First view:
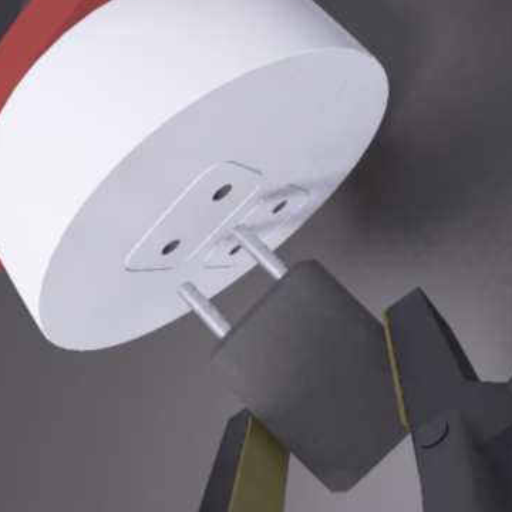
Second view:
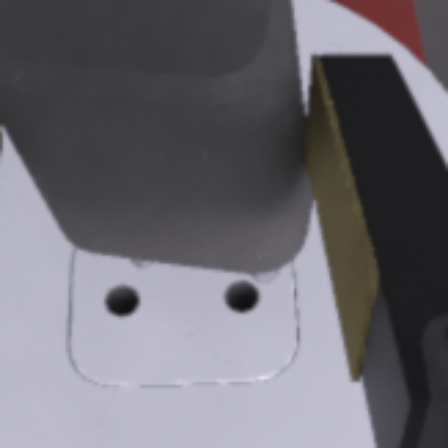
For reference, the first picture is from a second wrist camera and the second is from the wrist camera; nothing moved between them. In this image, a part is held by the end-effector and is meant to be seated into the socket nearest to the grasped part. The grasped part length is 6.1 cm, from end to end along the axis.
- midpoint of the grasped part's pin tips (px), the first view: (209, 257)
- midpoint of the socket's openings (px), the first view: (195, 220)
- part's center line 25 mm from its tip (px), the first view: (280, 331)
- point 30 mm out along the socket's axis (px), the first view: (272, 317)
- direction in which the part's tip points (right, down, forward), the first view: [-0.70, -0.70, 0.10]
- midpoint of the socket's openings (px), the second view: (182, 299)
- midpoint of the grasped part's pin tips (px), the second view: (203, 264)
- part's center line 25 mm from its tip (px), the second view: (177, 185)
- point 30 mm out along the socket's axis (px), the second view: (169, 212)
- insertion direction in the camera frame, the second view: [0.08, 0.65, 0.76]
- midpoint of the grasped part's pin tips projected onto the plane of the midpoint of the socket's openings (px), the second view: (206, 286)
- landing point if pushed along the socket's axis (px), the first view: (189, 231)
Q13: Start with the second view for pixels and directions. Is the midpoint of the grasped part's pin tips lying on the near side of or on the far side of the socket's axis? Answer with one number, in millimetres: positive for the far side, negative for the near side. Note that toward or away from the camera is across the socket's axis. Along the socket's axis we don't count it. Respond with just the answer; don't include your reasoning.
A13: +1.6
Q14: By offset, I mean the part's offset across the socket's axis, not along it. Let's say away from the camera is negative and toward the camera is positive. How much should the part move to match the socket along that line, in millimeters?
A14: +1.6 mm
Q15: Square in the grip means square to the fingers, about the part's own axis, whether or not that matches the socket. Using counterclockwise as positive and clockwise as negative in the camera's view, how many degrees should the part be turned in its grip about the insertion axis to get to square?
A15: +13.0°
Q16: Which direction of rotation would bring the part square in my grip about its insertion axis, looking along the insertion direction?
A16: Counterclockwise
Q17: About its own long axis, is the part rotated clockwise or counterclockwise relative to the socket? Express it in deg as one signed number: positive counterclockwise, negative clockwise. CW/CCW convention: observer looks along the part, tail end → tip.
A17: -13.1
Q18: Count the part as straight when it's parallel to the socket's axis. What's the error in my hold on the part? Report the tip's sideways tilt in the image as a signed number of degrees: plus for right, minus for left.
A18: 5.7°
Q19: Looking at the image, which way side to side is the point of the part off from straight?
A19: Right
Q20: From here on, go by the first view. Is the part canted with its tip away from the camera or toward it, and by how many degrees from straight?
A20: Tip away from the camera, 1.7°
